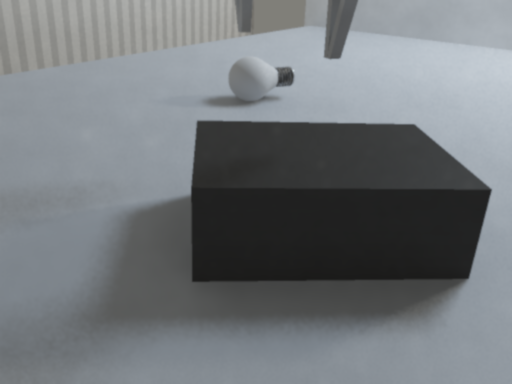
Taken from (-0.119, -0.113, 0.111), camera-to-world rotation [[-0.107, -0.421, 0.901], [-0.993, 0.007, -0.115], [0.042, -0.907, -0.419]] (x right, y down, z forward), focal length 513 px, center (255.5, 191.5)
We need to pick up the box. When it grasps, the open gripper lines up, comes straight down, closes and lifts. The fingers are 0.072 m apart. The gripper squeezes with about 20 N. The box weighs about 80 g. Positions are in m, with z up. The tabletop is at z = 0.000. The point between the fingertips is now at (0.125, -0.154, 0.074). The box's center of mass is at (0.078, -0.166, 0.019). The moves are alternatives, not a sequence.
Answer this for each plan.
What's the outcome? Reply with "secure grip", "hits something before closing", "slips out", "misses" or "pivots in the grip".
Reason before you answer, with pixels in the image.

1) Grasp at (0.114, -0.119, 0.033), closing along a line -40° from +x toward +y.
Open fingertips: (155, 153) and (251, 116)
Their height above the table: 0.033 m
Way in: clear.
The fingers overlap it by 0.005 m from their tips.
They meet a corner or a slope.
That's too steep for friction to hold.
Answer: slips out

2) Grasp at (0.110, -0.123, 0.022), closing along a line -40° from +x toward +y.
Open fingertips: (165, 182) and (258, 139)
Their height above the table: 0.022 m
Way in: clear.
The fingers overlap it by 0.016 m from their tips.
They meet a corner or a slope.
That's too steep for friction to hold.
Answer: slips out
